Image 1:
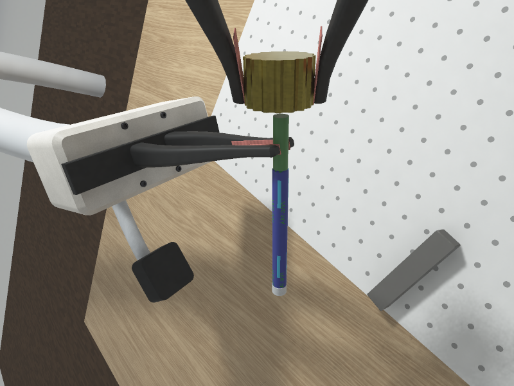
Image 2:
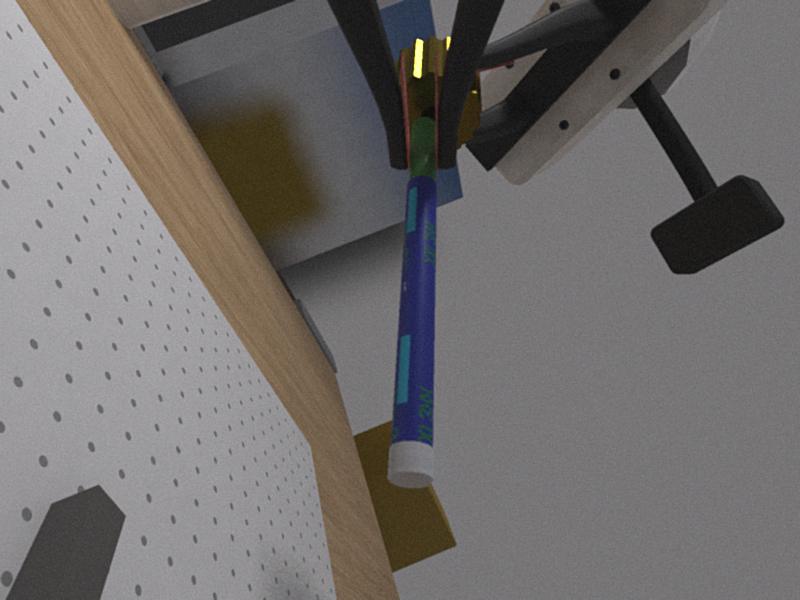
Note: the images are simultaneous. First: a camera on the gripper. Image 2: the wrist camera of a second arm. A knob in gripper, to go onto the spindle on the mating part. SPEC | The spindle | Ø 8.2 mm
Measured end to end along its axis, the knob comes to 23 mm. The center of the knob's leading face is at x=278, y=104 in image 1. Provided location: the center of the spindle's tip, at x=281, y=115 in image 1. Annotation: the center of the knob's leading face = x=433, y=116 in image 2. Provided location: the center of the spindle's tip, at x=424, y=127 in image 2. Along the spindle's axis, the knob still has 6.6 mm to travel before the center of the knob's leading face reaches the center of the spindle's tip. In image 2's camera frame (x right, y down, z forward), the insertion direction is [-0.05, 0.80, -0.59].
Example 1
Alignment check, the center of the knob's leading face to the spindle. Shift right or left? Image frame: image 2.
Left
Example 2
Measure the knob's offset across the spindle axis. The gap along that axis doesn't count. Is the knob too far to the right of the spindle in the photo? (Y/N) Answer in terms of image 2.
Y
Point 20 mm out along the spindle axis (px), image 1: x=281, y=75
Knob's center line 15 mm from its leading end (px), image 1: x=278, y=72
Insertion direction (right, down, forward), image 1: [0.03, 0.89, 0.46]
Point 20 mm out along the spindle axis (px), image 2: x=425, y=93
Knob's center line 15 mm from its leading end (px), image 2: x=434, y=91
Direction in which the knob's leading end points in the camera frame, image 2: [-0.06, 0.80, -0.59]
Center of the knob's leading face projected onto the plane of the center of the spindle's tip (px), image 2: x=433, y=128
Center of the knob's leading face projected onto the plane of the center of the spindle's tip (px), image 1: x=278, y=117
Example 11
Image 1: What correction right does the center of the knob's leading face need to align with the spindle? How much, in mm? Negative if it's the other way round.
1.2
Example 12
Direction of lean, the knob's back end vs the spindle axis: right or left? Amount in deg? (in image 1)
0 deg
